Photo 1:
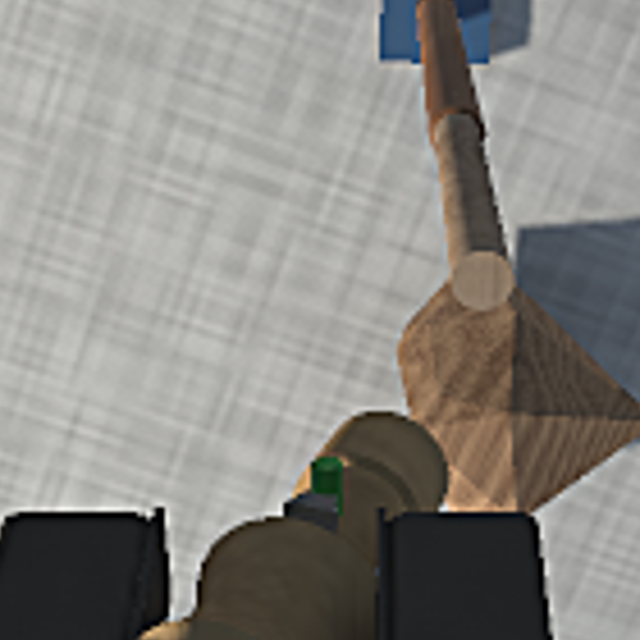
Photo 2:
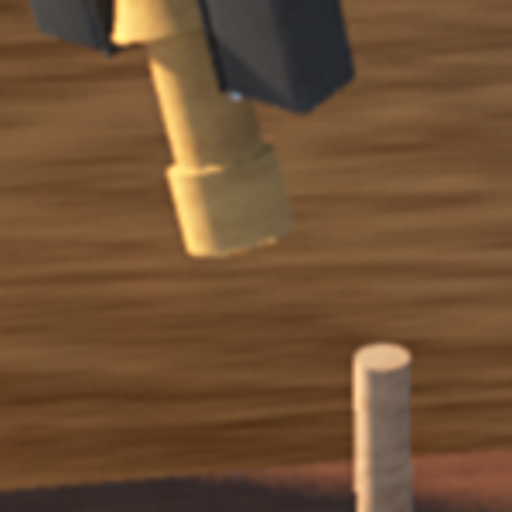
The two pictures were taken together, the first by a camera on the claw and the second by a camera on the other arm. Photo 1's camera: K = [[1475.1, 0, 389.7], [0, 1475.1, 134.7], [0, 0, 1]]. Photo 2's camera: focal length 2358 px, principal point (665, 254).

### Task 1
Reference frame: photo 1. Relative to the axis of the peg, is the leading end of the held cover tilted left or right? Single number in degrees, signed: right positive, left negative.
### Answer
17

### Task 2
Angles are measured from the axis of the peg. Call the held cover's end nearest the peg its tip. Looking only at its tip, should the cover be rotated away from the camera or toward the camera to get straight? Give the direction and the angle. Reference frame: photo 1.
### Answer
Toward the camera, 2°

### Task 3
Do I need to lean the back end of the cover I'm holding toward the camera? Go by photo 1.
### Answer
No.

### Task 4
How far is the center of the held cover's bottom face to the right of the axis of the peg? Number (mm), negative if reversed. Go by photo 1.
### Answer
-10.6

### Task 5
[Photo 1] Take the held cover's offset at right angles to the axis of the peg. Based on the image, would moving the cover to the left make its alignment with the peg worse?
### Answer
Yes

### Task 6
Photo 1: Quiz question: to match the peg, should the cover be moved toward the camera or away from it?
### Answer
Toward it

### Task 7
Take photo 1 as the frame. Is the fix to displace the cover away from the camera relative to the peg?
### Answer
No
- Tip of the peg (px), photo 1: (482, 280)
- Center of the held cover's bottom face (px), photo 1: (388, 469)
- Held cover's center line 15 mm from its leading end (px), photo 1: (335, 548)
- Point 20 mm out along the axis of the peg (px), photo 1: (496, 359)
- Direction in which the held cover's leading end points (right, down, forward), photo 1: [0.29, -0.23, 0.93]
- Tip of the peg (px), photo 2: (382, 357)
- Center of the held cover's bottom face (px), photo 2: (242, 240)
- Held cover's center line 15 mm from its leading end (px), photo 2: (209, 112)
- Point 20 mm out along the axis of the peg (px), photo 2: (379, 201)
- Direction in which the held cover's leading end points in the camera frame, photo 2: [0.20, 0.95, 0.24]
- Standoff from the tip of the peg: 16.8 mm
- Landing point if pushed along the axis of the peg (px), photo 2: (248, 371)
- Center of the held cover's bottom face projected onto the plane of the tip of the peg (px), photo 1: (388, 393)
